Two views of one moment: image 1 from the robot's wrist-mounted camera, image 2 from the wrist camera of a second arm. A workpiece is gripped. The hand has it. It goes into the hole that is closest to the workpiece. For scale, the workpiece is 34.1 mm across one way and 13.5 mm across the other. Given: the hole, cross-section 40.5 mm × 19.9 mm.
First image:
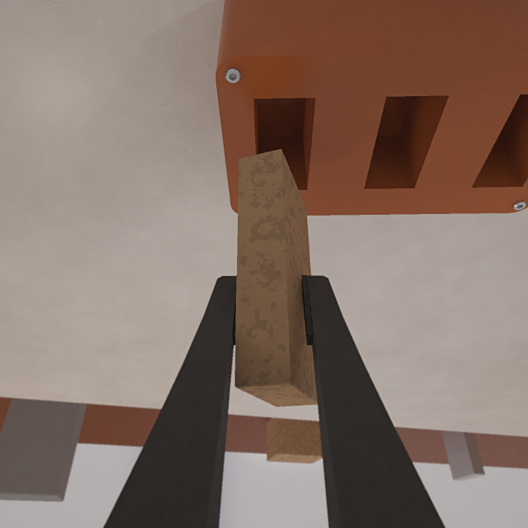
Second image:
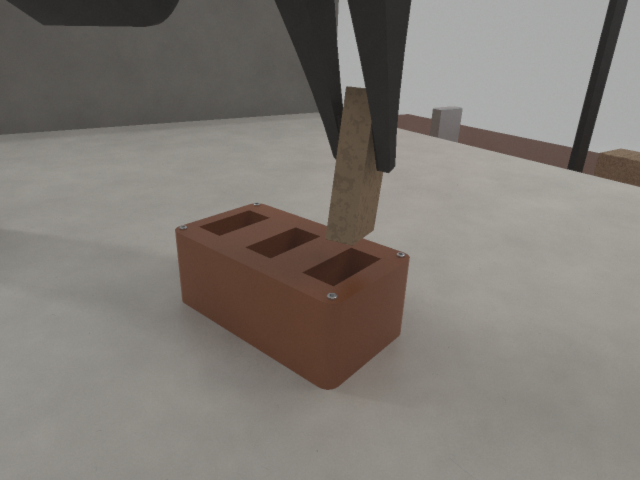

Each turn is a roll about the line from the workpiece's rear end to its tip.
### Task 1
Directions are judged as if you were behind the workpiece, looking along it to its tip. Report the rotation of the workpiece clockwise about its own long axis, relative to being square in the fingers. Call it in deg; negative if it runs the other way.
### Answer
-17

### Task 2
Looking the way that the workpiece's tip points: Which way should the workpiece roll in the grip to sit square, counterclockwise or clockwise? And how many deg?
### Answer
Clockwise, 17°

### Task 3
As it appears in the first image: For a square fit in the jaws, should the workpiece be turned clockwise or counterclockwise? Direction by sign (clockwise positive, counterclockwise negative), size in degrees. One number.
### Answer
17
